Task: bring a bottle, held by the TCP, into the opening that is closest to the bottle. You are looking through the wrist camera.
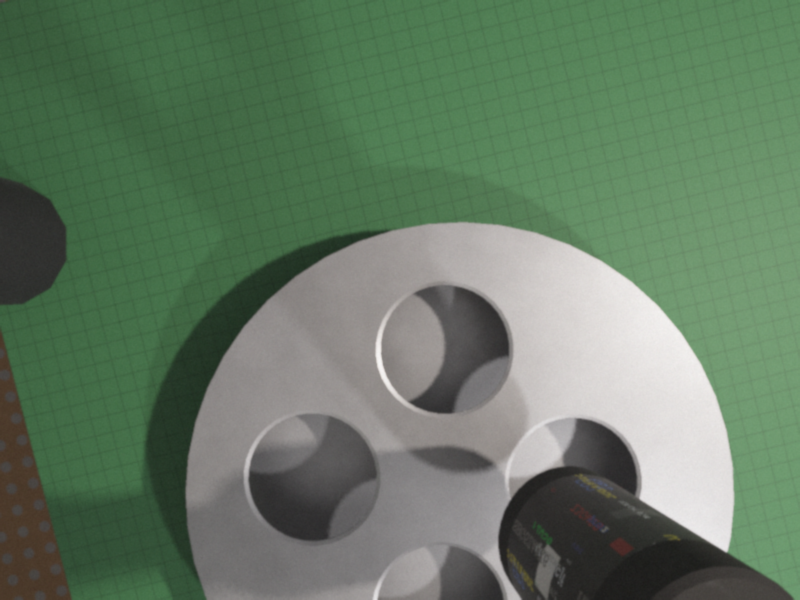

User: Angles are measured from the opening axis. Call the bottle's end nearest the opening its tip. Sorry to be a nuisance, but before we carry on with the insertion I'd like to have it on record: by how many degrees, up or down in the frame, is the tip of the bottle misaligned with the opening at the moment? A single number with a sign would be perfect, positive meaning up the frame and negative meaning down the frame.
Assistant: -2°
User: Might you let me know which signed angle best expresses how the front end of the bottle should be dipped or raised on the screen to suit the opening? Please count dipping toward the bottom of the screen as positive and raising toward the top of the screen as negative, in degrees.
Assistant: -2°
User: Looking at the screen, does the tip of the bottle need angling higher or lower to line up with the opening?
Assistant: Higher
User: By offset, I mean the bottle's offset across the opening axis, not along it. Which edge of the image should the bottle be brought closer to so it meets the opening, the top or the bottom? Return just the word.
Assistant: top
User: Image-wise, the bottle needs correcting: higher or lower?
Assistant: Higher
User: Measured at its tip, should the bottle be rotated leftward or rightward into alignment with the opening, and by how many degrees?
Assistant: Rightward, 8°
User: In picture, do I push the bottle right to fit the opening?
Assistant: Yes
